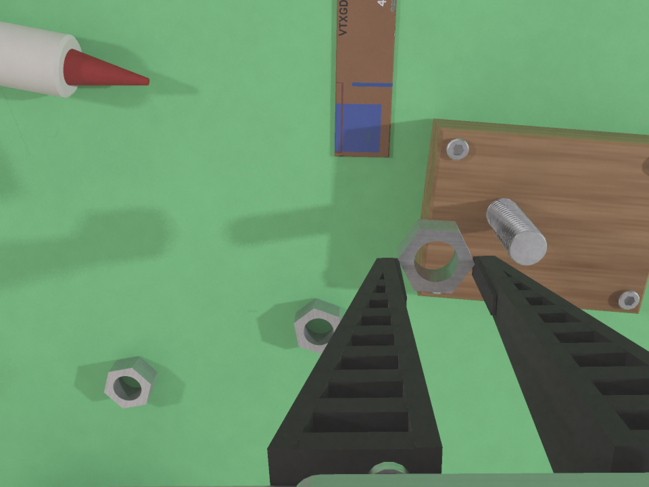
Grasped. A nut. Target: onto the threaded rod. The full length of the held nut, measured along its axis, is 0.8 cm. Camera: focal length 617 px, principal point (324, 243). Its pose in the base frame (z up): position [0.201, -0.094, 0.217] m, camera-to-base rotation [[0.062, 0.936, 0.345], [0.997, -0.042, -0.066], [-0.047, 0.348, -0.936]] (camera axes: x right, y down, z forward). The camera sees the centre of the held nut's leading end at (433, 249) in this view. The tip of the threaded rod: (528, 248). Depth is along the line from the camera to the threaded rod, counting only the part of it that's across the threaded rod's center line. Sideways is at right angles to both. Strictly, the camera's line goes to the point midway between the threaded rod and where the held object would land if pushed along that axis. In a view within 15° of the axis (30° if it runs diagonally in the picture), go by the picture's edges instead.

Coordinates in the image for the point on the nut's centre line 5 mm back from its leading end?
(435, 256)
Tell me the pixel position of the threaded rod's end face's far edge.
(535, 263)
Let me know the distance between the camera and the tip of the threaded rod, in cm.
16.7 cm
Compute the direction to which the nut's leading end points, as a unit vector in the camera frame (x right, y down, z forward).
[0.08, -0.33, 0.94]
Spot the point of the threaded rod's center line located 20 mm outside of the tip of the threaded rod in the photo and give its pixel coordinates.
(551, 280)
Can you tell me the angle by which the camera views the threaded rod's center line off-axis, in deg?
26°
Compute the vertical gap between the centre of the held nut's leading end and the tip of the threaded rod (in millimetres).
2.6 mm
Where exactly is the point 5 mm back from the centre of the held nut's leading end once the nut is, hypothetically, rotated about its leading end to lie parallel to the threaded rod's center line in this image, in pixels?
(435, 257)
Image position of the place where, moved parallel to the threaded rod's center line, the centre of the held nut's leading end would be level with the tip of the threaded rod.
(432, 246)
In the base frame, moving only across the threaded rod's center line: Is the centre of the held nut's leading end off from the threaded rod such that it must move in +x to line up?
Yes
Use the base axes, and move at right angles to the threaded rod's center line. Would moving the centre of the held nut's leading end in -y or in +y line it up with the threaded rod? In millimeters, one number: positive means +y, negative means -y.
24.5
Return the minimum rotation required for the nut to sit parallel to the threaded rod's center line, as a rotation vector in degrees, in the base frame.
[-2, 1, 0]
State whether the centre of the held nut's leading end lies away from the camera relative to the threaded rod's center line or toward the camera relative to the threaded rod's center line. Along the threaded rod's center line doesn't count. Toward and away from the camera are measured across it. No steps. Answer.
Toward
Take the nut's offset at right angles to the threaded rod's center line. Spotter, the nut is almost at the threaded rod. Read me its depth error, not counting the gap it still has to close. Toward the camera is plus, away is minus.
+12.6 mm
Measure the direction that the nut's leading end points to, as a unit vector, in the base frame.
[0.02, 0.03, -1.00]
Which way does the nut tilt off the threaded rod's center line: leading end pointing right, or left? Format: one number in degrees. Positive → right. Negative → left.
1
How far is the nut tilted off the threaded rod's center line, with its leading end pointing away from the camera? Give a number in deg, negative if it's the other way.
2
